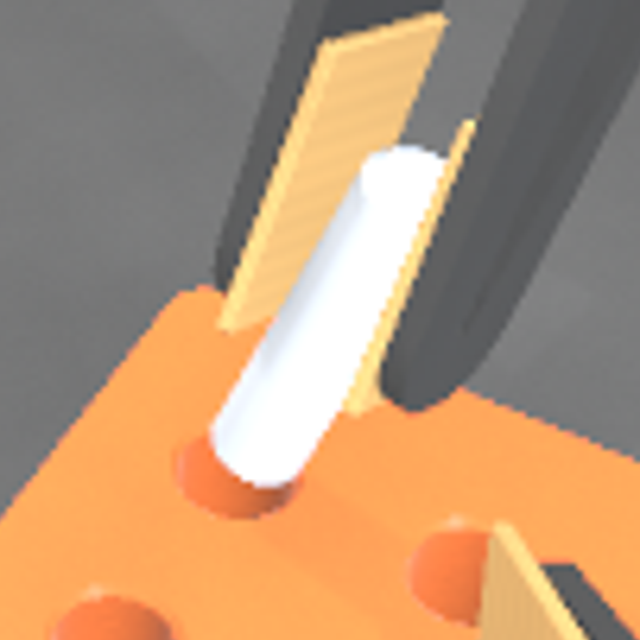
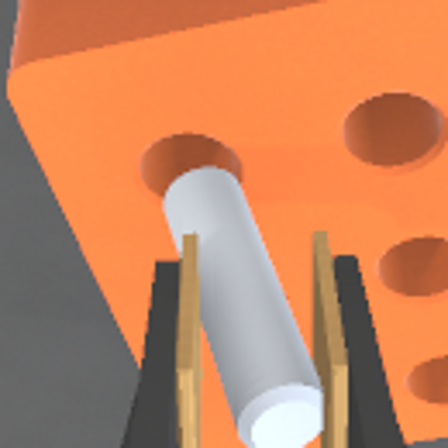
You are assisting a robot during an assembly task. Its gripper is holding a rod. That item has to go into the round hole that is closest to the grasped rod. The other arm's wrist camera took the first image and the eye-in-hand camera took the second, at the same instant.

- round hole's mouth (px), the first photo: (237, 467)
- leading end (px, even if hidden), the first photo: (253, 451)
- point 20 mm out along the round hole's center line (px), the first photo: (258, 327)
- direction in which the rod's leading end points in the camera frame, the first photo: [-0.21, 0.54, 0.82]
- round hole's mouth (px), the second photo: (188, 174)
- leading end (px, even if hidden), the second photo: (200, 194)
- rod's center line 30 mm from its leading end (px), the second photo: (264, 367)
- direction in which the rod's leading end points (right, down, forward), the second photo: [-0.24, -0.62, 0.75]
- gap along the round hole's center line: 3.6 mm
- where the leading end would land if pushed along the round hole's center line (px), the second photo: (200, 173)
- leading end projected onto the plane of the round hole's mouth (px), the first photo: (249, 475)

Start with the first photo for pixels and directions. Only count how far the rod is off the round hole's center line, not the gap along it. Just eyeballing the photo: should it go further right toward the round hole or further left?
It should go further left.

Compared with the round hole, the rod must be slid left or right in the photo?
Left

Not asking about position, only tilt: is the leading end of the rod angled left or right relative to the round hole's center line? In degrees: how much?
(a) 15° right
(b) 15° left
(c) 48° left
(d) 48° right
b

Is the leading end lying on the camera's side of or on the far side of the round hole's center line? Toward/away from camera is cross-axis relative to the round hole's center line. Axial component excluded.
camera's side
